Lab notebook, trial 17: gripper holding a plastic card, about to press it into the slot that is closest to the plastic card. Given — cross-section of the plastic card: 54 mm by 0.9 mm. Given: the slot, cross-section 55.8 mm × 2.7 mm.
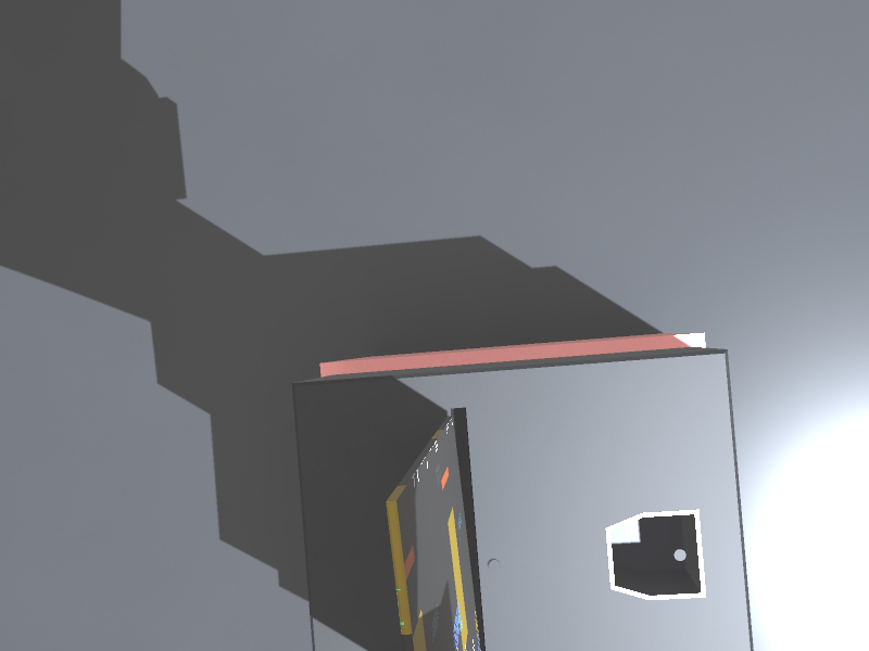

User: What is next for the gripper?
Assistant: Roll the plastic card 2.2° clockwise, as seen from its tail end. Then push it straight in.
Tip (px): (468, 570)
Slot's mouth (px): (471, 566)
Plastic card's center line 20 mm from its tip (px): (463, 602)
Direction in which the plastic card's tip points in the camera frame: [0.07, 0.01, 1.00]
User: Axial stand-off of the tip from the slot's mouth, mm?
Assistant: Unclear when looking along the axis: probably 0 to 7 mm. A look from the side would help.
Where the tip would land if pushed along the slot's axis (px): (469, 567)
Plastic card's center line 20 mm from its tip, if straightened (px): (460, 602)
